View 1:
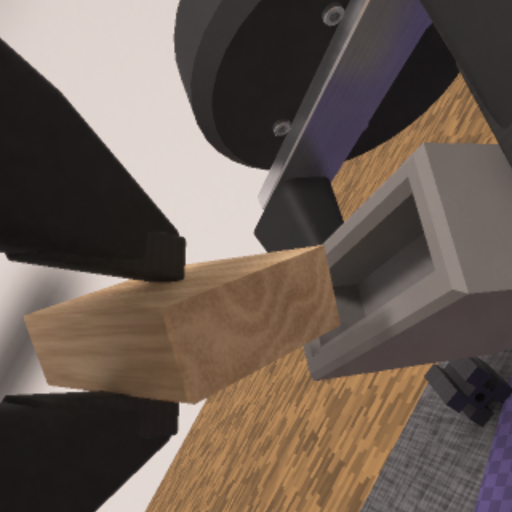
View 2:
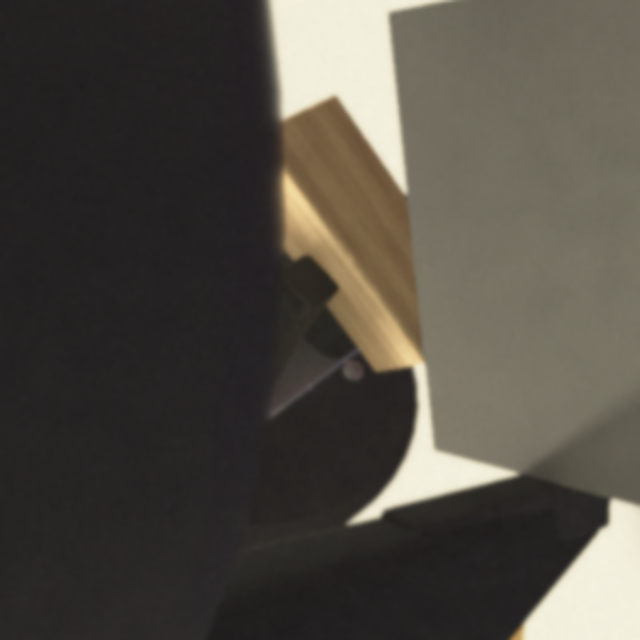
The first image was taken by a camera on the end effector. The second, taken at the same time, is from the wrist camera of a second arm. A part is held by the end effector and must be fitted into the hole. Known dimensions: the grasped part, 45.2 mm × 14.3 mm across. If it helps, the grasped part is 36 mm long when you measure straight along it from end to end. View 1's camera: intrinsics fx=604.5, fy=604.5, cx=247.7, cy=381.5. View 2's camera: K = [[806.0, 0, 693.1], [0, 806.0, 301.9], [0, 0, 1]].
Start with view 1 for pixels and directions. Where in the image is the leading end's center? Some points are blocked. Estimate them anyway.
(245, 292)
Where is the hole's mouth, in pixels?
(352, 281)
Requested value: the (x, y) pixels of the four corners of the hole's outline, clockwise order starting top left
(299, 289), (404, 192), (427, 270), (314, 347)
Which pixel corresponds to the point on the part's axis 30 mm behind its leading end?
(123, 342)
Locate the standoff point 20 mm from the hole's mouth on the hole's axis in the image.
(268, 288)
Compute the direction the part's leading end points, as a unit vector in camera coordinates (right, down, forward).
[0.69, -0.38, 0.62]
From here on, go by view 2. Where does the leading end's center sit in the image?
(381, 229)
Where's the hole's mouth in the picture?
(482, 233)
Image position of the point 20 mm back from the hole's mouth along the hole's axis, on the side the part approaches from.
(399, 230)
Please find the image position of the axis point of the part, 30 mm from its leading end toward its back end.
(345, 257)
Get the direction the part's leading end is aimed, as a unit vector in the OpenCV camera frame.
[0.56, -0.11, -0.82]
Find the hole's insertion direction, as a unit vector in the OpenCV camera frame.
[0.83, 0.07, -0.56]
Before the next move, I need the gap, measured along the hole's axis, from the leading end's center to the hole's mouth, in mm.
25.3 mm
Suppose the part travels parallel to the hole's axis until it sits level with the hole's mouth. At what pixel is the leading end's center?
(483, 233)
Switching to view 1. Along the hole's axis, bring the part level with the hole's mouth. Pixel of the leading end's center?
(352, 282)
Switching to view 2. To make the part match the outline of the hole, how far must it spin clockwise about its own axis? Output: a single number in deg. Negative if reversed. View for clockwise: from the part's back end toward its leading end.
-23.0
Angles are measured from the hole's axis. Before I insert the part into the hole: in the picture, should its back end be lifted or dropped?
Lifted
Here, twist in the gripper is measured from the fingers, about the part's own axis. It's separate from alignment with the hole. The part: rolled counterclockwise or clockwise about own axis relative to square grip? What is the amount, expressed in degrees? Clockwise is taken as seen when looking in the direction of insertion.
Counterclockwise, 1.8°
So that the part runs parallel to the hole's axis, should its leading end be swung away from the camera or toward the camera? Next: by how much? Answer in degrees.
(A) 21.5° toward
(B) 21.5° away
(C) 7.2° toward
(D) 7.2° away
B
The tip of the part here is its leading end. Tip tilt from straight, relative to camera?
21.5° toward the camera.
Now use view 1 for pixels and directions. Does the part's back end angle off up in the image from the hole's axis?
No
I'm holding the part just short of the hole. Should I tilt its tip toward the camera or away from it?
Toward the camera.
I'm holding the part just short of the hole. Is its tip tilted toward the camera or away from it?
Away from the camera.
